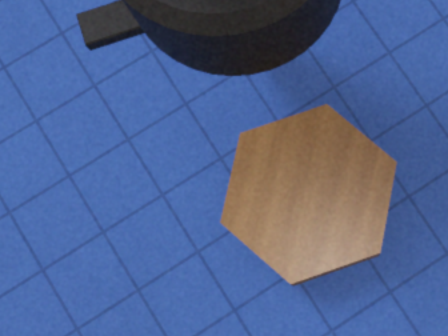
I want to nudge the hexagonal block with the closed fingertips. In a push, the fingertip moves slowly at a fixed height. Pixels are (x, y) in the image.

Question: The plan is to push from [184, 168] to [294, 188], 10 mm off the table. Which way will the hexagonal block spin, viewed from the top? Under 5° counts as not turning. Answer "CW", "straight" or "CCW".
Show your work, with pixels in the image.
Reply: In the image, it goes mostly right.
The center of mass is at [310, 195].
The push's line passes through the center of mass.
Pushing right, through the center of mass, slides it with almost no turn.
Answer: straight
